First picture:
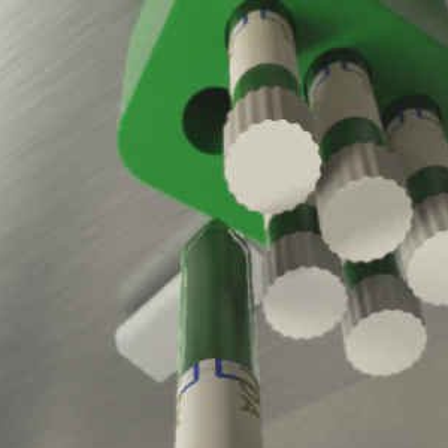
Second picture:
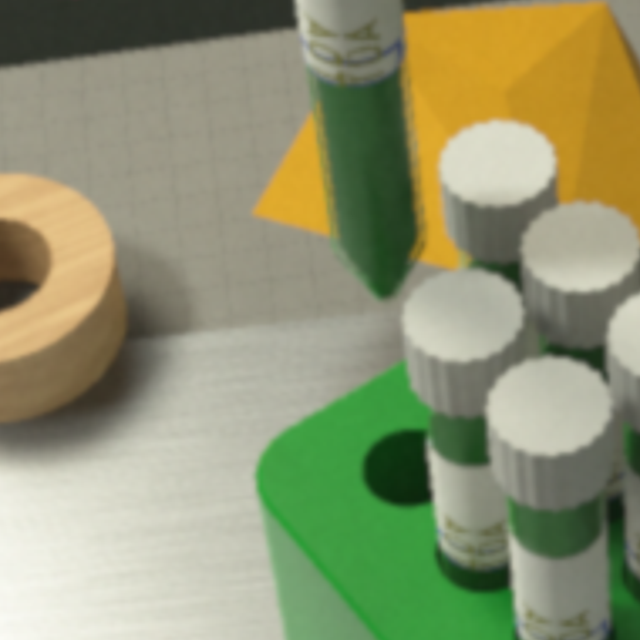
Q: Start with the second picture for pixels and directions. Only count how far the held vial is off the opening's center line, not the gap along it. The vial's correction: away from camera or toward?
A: Away from the camera.
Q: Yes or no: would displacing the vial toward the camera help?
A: No
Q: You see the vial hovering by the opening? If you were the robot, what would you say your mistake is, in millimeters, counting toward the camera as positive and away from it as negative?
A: +0.7 mm
